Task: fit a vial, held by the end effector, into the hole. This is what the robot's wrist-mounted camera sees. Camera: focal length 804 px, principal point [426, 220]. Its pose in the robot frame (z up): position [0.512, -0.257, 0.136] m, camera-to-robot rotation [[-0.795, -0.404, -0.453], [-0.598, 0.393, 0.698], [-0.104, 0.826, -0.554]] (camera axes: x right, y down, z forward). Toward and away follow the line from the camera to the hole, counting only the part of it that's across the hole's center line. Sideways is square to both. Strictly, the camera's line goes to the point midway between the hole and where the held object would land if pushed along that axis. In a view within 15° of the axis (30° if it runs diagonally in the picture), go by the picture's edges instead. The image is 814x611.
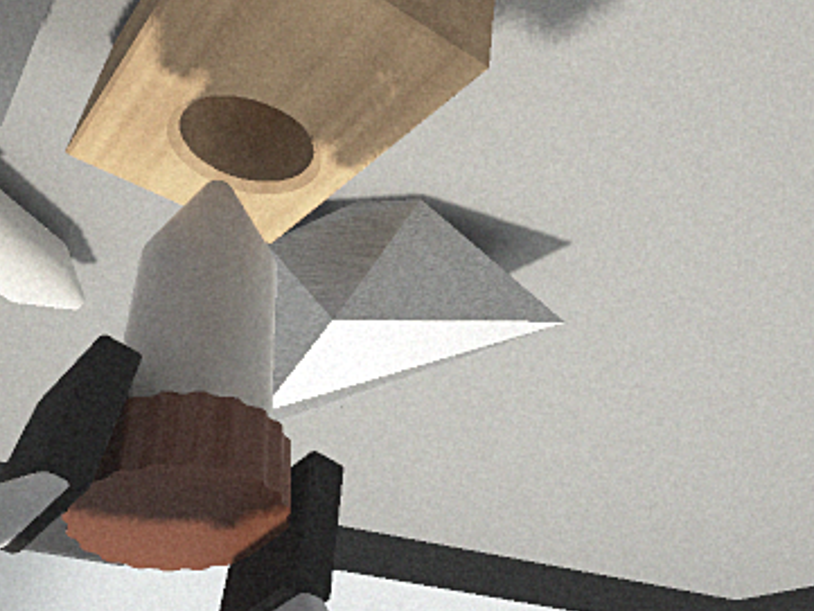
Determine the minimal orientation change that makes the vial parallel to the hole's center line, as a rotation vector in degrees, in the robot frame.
[-18, 2, 0]

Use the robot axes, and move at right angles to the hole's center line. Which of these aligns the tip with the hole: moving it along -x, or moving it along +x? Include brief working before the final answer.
Move right ≈ 2.7 mm, along [-0.96, -0.28, 0.00]
Move to the far side ≈ -4.5 mm, along [-0.28, 0.96, 0.00]
x: 2.7 × -0.96 + -4.5 × -0.28 = -1.3 mm
Answer: -x

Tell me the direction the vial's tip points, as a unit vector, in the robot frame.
[0.03, 0.31, -0.95]

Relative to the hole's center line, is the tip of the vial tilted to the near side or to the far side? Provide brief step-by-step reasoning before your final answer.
If it were straight, the vial would be seen about 57° from end-on
It's seen about 41° from end-on
Its tail end leans 57 - 41 = 16° to the near side, so its tip points to the far side
Answer: Far side

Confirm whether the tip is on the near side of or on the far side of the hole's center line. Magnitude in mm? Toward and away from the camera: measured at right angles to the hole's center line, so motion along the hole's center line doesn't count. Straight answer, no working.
Far side, 4.5 mm

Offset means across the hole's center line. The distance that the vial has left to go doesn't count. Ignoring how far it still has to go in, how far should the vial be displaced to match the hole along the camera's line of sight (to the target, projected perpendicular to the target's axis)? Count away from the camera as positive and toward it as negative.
-4.5 mm

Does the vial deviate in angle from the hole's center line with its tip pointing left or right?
Left

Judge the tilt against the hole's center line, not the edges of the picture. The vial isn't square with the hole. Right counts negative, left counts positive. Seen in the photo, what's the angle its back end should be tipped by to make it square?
7°

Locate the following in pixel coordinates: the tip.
[217, 191]

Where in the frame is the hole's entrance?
[244, 148]

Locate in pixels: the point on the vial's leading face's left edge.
[202, 188]

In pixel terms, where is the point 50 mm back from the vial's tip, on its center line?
[194, 391]

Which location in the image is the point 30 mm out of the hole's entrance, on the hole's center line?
[208, 271]

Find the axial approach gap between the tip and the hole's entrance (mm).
9.3 mm

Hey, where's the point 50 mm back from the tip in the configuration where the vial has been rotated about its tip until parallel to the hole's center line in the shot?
[146, 425]

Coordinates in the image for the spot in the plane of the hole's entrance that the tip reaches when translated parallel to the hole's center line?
[228, 156]
